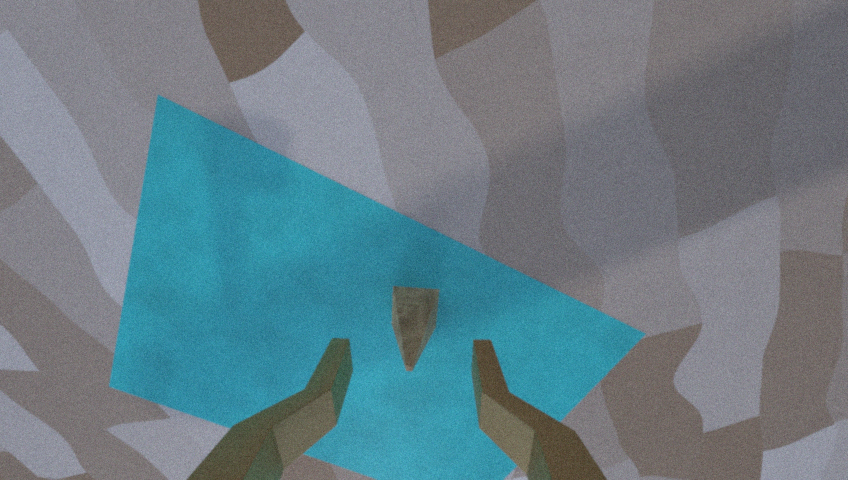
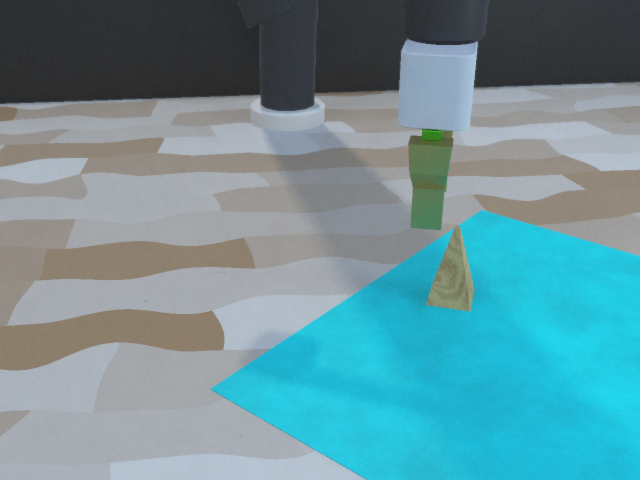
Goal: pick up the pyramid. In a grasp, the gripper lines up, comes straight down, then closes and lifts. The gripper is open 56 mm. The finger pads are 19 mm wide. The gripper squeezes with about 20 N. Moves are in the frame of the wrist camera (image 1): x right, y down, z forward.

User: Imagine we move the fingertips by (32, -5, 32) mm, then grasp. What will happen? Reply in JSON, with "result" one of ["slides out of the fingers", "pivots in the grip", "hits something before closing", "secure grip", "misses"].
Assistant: {"result": "hits something before closing"}

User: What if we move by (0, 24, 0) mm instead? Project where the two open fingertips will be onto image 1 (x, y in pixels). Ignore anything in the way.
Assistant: (351, 406) and (472, 408)

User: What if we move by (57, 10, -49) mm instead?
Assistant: (498, 441) and (680, 444)

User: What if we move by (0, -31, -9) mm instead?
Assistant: (346, 290) and (475, 291)

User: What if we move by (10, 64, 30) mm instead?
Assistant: (380, 450) and (481, 452)
